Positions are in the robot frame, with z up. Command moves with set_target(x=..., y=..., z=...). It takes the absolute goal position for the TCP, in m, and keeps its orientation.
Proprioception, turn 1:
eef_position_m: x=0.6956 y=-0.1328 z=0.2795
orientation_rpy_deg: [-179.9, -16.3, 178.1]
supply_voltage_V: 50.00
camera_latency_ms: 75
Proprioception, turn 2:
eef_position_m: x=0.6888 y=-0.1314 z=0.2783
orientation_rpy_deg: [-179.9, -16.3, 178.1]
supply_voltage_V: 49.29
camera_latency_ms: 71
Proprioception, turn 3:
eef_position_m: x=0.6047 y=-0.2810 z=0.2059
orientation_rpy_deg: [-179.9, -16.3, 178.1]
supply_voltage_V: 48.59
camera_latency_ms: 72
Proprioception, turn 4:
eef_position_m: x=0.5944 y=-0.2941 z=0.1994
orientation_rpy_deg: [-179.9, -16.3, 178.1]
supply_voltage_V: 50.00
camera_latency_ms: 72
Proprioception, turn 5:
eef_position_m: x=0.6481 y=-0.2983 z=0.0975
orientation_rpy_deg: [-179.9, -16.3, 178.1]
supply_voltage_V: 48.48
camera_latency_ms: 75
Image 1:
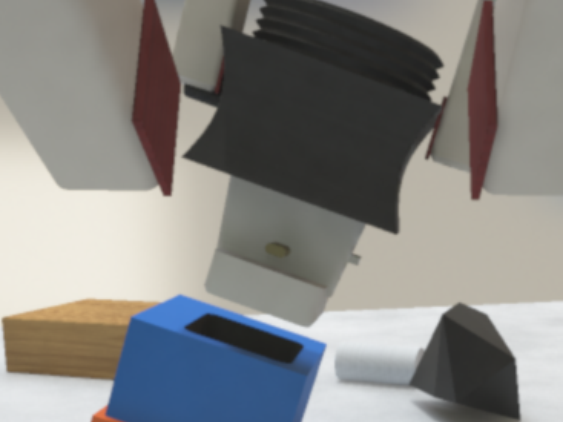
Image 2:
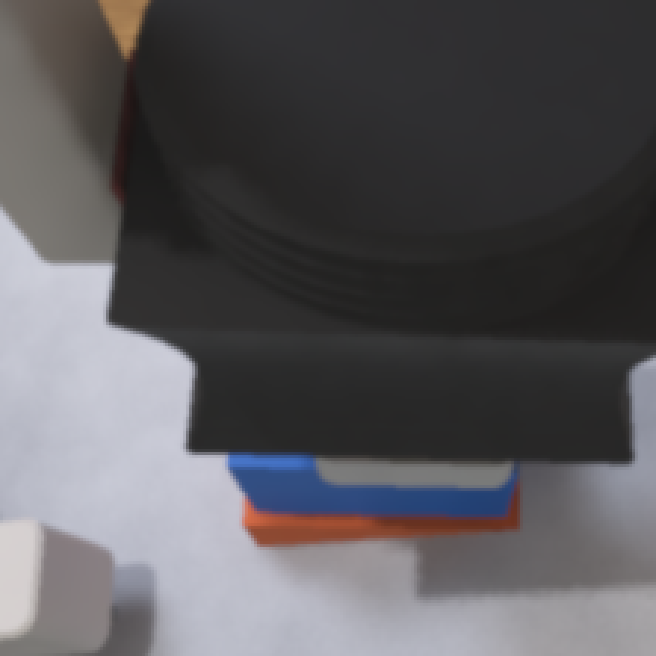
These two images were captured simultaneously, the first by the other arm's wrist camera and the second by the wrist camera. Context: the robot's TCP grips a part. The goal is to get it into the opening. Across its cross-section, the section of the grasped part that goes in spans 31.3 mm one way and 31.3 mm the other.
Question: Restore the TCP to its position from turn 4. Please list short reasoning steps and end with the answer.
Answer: Now at x=0.6481 y=-0.2983 z=0.0975
Move by x=-0.0537 y=0.0042 z=0.1019
x: 0.6481 - 0.0537 = 0.5944
y: -0.2983 + 0.0042 = -0.2941
z: 0.0975 + 0.1019 = 0.1994
Answer: set_target(x=0.5944, y=-0.2941, z=0.1994)
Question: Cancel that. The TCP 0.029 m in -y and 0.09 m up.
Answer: set_target(x=0.6481, y=-0.3273, z=0.1875)
